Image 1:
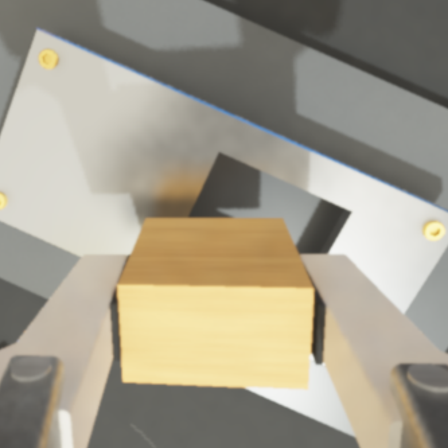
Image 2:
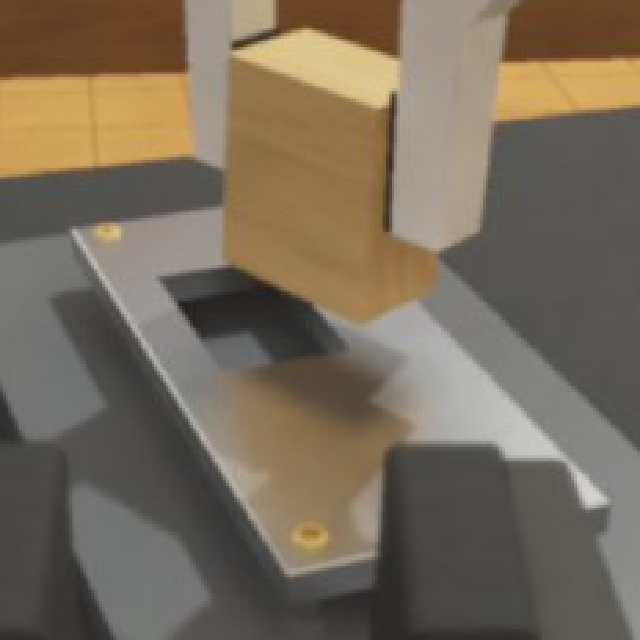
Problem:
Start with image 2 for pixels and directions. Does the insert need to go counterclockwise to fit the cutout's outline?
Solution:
No
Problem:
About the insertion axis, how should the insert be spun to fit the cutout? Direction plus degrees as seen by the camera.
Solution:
CW 25°
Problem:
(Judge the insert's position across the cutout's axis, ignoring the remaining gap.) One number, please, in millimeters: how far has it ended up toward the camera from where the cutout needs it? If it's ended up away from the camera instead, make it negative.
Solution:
+5 mm
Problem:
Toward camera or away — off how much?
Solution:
5 mm toward the camera.
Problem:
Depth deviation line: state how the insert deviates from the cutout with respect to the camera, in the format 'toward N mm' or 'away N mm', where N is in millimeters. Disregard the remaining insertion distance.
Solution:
toward 5 mm
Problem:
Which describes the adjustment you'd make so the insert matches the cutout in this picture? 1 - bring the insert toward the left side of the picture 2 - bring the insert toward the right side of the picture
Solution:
1
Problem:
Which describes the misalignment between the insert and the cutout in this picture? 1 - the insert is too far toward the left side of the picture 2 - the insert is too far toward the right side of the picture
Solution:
2
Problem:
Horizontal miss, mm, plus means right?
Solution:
13 mm
